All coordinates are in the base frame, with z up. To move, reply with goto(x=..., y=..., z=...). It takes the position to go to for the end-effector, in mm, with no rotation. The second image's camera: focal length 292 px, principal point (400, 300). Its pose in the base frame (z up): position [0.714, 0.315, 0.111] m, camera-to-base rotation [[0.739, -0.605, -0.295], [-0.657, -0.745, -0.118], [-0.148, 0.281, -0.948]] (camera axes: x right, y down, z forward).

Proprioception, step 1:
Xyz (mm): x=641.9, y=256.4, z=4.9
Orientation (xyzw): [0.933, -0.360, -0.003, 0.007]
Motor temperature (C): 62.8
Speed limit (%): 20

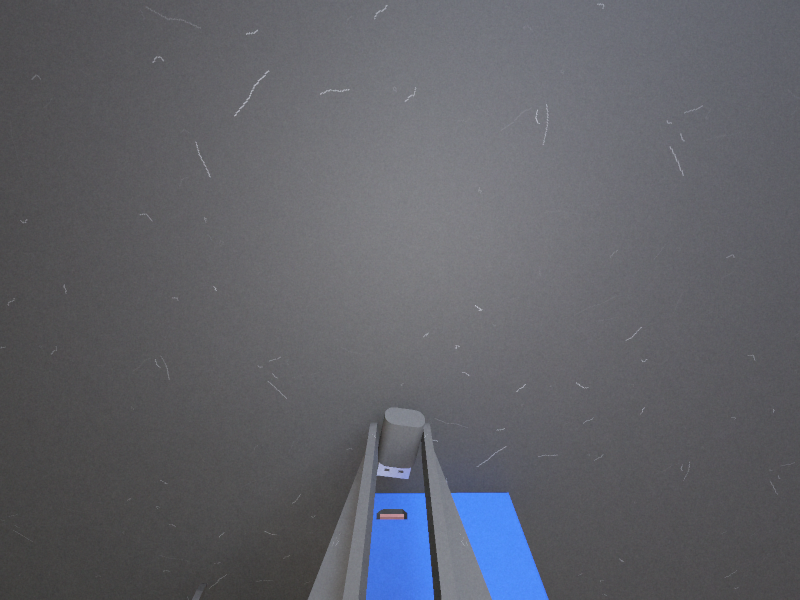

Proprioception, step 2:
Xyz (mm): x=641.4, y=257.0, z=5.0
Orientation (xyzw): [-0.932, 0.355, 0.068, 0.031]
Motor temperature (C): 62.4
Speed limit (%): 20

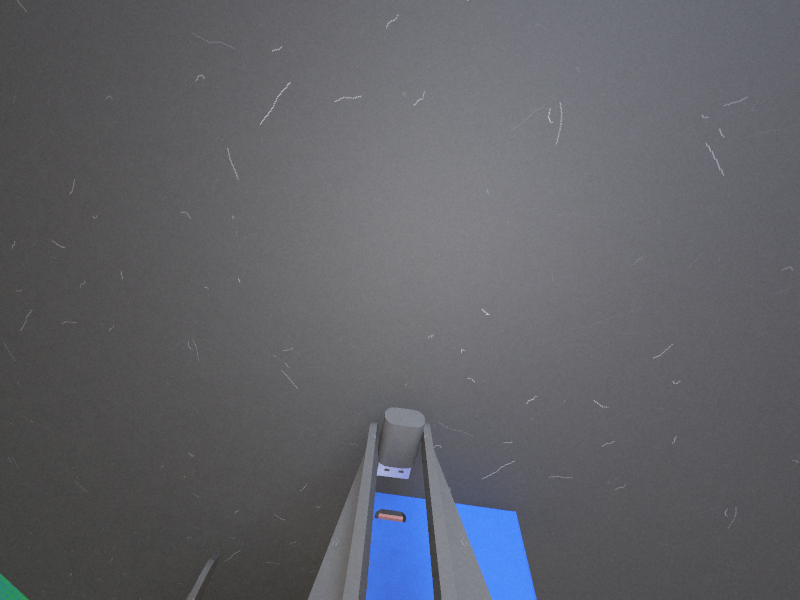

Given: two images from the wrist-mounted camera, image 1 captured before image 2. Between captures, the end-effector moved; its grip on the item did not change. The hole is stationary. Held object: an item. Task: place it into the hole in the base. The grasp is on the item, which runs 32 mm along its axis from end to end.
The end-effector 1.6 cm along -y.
goto(x=641.4, y=241.0, z=5.0)
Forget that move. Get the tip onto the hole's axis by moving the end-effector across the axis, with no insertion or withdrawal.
goto(x=640.9, y=257.4, z=7.2)
